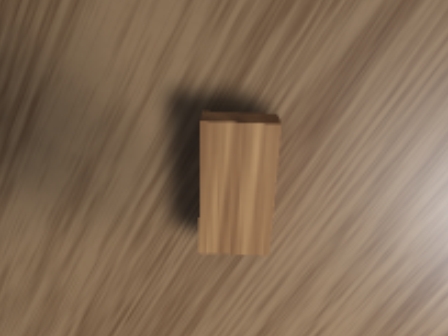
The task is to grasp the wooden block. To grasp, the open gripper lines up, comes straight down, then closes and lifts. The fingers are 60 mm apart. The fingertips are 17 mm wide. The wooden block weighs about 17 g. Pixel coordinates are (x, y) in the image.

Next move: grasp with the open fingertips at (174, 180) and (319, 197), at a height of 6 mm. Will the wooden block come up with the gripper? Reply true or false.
true
